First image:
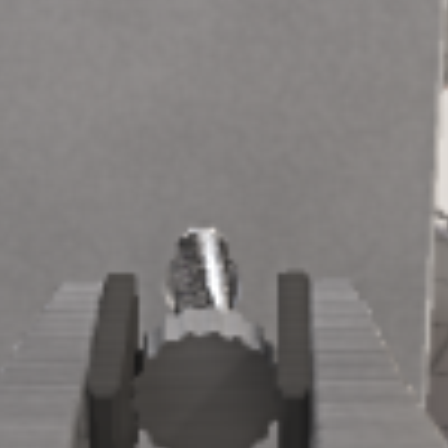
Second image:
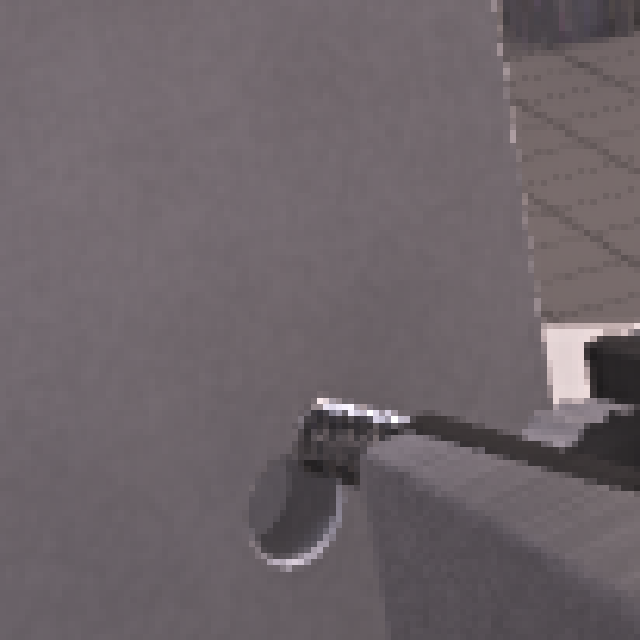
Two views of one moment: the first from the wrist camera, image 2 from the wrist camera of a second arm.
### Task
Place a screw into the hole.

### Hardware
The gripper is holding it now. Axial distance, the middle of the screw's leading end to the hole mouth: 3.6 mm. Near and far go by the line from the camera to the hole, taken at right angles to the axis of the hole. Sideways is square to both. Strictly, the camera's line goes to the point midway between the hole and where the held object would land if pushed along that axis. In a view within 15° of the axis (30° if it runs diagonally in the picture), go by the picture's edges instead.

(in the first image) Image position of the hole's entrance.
(202, 285)
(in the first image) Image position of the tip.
(201, 250)
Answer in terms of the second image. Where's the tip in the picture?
(322, 437)
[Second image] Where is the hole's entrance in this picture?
(295, 508)
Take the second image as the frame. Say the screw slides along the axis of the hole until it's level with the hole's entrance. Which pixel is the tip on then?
(284, 425)
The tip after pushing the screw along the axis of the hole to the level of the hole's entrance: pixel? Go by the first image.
(203, 231)
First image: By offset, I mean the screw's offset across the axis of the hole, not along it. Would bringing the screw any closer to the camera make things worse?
Yes
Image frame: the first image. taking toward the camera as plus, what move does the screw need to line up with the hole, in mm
-4.4 mm
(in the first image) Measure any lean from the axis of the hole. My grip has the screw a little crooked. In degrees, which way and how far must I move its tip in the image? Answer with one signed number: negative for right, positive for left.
-3°
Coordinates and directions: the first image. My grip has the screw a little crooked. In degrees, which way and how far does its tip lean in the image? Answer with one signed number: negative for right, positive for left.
3°
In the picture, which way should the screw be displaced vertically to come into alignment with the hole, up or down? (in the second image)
Down
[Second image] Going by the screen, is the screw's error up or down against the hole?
The error is up on the screen.
